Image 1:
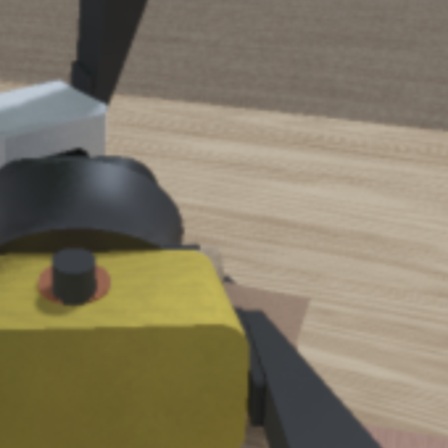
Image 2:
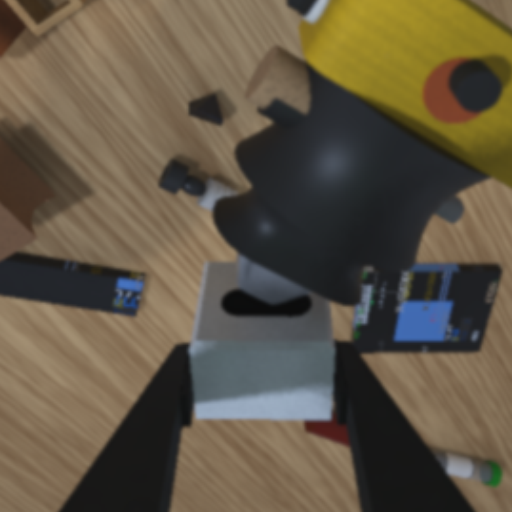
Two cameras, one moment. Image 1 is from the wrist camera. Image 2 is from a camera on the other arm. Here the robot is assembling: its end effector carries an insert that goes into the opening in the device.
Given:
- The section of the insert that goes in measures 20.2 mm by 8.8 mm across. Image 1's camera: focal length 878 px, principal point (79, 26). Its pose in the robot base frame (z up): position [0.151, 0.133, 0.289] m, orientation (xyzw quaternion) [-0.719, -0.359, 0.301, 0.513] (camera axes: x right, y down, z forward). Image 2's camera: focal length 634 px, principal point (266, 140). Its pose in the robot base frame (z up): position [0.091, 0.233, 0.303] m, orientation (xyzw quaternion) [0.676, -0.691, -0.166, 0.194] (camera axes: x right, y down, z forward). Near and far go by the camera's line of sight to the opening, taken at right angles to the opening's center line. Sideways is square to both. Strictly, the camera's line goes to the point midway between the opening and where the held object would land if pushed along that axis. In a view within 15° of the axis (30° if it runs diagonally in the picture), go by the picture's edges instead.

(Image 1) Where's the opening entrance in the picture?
(54, 172)
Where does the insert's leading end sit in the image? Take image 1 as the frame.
(72, 172)
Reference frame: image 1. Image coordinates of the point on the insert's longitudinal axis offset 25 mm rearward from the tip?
(73, 228)
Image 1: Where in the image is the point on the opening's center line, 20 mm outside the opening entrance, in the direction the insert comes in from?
(104, 205)
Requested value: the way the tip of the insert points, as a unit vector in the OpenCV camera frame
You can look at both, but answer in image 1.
[-0.02, -0.30, 0.95]
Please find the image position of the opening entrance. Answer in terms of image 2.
(266, 302)
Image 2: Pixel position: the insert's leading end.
(257, 289)
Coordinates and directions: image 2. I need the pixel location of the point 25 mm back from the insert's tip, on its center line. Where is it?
(322, 209)
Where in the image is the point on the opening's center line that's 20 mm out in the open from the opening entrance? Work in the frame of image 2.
(265, 230)
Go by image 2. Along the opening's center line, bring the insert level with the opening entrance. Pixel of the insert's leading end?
(257, 306)
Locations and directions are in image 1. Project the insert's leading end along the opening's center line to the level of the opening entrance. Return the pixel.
(61, 165)
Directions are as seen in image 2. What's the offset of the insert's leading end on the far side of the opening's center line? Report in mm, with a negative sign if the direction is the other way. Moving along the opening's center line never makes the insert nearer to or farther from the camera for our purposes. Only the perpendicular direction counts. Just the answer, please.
-1.2
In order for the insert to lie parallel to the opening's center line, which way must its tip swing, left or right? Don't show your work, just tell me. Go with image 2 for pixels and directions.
right
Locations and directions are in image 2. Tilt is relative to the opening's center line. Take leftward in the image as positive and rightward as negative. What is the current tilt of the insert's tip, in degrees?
33°
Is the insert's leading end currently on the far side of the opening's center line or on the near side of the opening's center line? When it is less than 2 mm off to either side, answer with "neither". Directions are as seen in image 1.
neither
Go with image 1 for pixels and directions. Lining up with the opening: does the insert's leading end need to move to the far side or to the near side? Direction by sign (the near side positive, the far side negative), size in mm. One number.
0.5
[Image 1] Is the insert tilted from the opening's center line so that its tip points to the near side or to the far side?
far side
